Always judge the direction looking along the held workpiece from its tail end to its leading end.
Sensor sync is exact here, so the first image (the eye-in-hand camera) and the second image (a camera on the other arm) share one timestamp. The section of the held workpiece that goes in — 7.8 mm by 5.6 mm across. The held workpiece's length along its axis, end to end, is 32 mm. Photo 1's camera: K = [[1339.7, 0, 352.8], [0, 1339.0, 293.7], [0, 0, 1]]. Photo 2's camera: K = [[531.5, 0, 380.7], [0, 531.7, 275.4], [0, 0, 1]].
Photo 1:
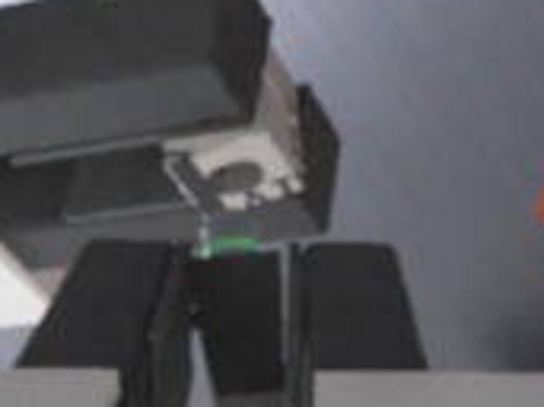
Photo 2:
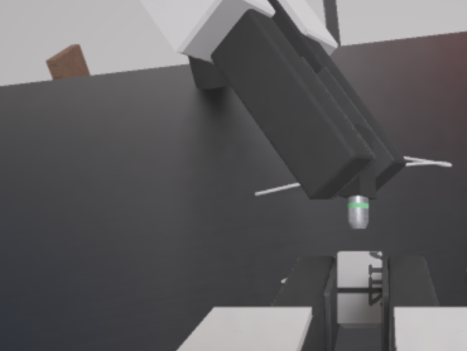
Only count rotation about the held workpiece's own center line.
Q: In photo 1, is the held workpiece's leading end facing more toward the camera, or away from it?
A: Away
